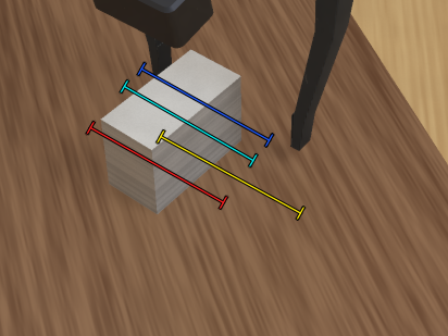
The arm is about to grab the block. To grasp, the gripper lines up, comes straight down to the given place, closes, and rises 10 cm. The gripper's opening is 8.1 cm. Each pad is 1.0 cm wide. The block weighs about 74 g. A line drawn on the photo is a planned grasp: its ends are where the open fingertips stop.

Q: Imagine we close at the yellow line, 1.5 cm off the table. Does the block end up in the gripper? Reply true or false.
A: false
